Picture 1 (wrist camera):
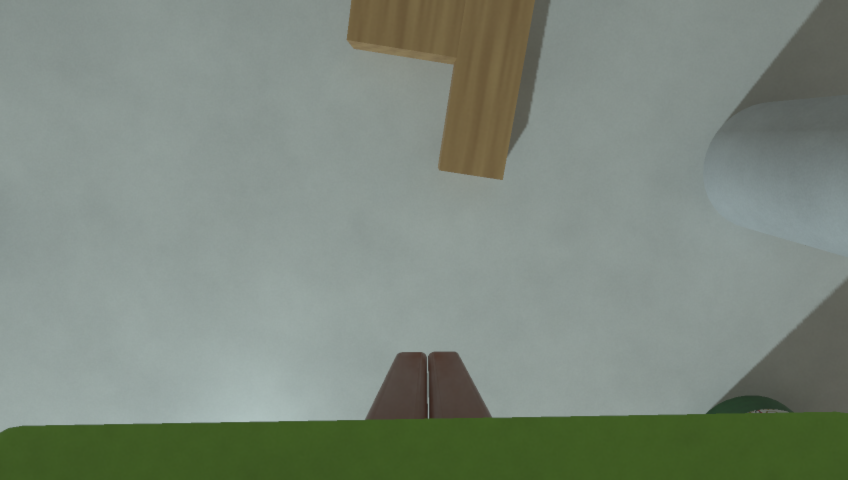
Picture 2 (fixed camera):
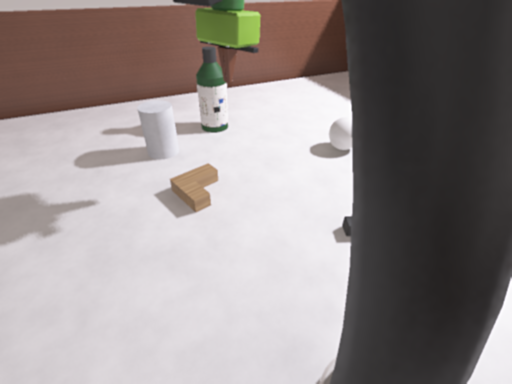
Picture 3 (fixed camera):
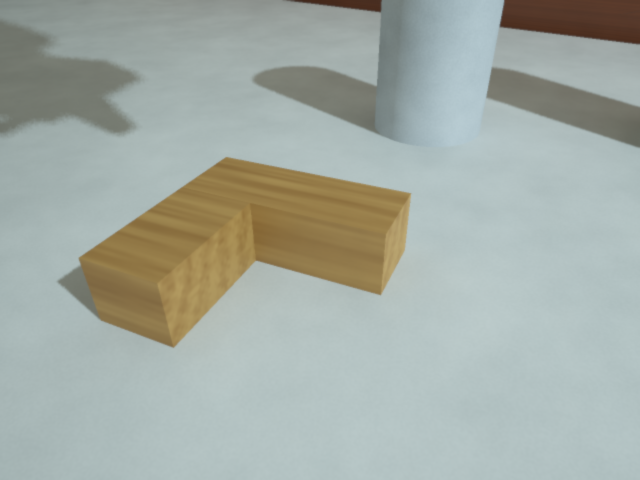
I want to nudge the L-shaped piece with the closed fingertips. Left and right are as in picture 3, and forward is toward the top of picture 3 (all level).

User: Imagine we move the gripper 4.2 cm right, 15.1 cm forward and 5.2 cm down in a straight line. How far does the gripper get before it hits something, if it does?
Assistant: All the way
